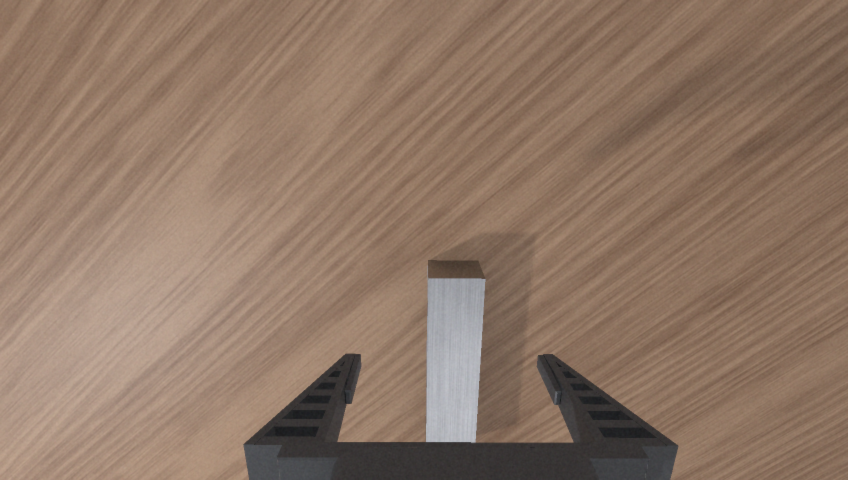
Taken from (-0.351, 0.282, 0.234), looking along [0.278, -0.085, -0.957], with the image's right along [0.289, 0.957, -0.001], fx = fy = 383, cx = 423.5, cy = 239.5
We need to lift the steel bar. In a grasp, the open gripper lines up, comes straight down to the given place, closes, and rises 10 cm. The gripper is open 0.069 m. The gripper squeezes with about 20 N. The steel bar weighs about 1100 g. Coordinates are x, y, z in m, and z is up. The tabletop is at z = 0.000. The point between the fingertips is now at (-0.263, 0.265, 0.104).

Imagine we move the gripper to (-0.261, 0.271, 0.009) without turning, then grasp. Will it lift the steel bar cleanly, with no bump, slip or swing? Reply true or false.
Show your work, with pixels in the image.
Open fingertips: (395, 270) and (504, 271)
Their height above the table: 0.009 m
Way in: clear.
The fingers overlap it by 0.022 m from their tips.
Width at the pads: 0.033 m
Once gripped, the pads press on it head-on.
Weight: about 1100 g
Center of mass: (451, 369), 0.067 m horizontally from the middle of where it's gripped
That's more twist than the pads can resist.
Answer: false
